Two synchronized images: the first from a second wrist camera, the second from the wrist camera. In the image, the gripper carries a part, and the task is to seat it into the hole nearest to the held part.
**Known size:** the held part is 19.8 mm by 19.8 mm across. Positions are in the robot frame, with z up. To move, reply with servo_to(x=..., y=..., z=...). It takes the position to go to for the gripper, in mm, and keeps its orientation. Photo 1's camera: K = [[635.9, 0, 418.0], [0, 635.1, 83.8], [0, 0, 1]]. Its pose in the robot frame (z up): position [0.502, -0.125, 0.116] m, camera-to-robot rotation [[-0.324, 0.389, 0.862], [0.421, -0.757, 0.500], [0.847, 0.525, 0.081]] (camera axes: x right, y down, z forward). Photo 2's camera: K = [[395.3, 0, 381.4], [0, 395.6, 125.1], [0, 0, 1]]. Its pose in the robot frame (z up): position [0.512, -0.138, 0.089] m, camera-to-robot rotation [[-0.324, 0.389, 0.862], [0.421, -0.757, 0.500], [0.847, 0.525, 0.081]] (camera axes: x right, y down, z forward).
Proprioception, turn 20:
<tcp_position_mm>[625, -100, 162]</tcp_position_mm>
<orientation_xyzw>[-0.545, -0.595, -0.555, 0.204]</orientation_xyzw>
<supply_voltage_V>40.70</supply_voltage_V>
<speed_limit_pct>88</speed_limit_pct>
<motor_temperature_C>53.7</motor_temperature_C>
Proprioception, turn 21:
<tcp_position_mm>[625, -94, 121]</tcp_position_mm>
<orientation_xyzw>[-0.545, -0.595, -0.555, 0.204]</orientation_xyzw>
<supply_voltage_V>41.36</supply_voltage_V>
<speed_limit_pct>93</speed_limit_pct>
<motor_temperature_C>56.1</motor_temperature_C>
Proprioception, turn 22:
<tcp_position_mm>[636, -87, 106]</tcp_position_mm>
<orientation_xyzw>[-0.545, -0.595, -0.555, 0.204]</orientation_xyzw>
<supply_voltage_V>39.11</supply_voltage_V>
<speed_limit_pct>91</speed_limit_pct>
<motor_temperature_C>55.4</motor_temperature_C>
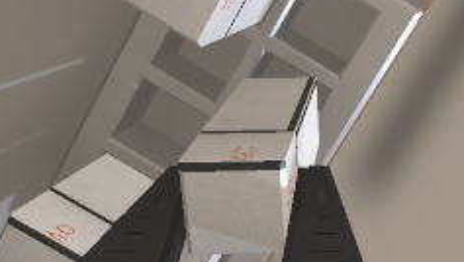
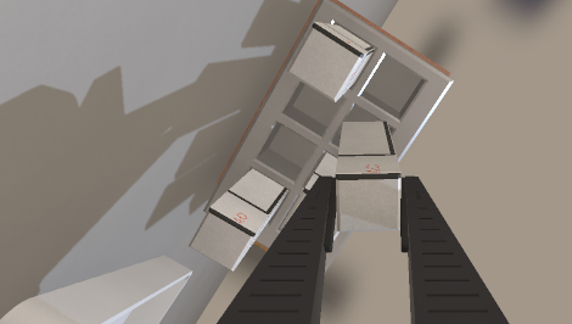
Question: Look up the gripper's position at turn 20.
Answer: [625, -100, 162]
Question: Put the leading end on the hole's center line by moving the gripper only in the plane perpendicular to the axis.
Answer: servo_to(x=636, y=-86, z=103)
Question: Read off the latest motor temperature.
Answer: 55.4 C
